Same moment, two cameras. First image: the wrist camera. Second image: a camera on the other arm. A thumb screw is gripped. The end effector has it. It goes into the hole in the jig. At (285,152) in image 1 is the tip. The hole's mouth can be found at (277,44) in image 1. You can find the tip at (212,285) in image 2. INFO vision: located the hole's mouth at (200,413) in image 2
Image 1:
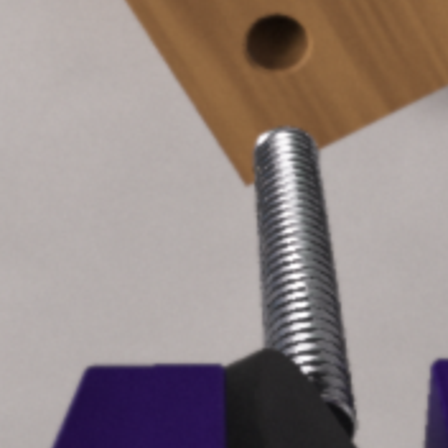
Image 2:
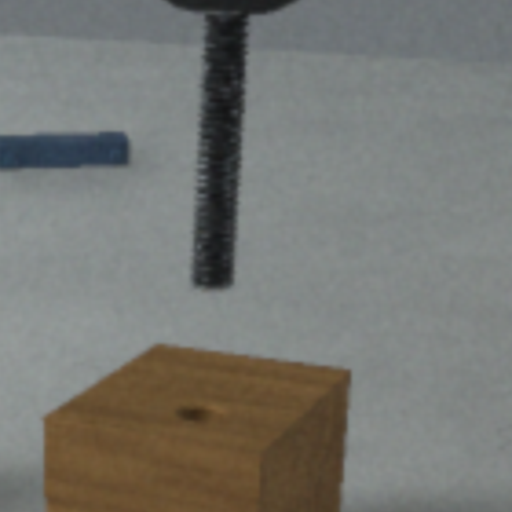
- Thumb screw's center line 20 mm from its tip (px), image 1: (300,296)
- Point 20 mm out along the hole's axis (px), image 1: (288,144)
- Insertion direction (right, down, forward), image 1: [-0.08, -0.40, 0.91]
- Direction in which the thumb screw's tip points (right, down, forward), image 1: [-0.08, -0.43, 0.90]
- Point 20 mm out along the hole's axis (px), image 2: (204,269)
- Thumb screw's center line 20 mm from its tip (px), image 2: (220,128)
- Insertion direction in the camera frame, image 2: [0.02, 0.90, 0.44]
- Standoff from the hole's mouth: 18.4 mm
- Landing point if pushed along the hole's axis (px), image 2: (208,416)
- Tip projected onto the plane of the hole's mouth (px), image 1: (275,60)
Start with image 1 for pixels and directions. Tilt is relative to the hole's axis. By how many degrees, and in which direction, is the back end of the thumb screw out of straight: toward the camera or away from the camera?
2°, away from the camera
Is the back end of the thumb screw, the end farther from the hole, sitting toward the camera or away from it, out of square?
Away from it
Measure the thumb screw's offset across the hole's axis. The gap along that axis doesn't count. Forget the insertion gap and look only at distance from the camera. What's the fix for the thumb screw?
Move it toward the camera.
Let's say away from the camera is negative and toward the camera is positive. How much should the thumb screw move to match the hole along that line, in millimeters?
+1.8 mm
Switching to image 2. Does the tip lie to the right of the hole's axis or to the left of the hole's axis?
Right
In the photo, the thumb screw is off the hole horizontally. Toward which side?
The right side
